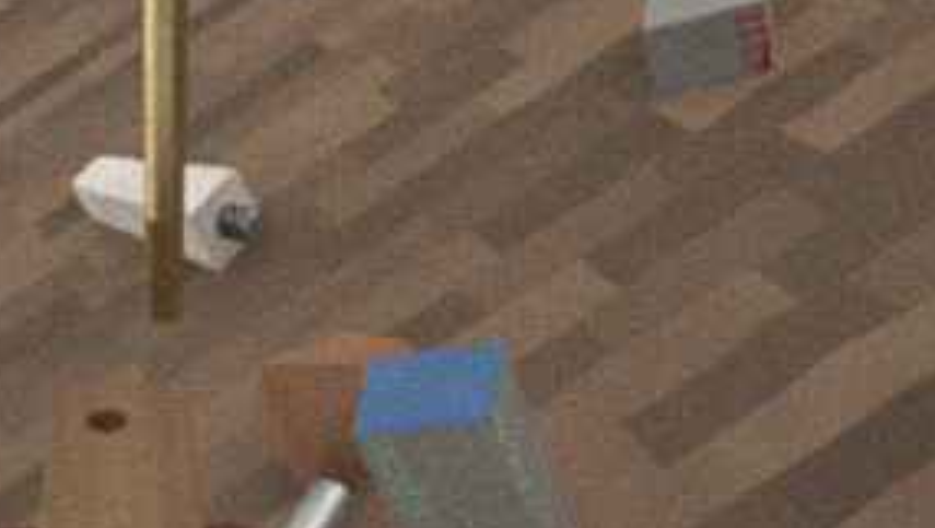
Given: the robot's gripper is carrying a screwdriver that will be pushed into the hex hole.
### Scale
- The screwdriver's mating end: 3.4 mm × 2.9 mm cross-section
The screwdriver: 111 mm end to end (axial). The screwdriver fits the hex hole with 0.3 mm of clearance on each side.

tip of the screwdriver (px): [163, 316]
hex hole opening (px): [107, 419]
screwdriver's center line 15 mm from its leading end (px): [165, 156]
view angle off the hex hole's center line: 55 degrees
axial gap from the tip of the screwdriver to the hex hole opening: 13 mm
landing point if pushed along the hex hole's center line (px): [163, 434]

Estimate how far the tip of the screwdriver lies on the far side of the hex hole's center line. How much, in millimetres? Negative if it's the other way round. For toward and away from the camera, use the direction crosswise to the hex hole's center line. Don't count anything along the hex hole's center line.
-3

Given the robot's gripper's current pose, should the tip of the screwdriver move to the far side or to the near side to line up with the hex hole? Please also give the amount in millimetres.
3 mm to the far side

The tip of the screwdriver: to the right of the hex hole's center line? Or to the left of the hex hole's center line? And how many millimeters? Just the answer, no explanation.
5 mm right

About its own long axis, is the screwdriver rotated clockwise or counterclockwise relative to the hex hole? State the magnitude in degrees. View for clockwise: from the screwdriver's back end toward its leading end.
Can't tell exactly from this view: probably between 12 degrees clockwise and 26 degrees counterclockwise. I'd look again from closer, or from another side.
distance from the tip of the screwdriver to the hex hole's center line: 6 mm
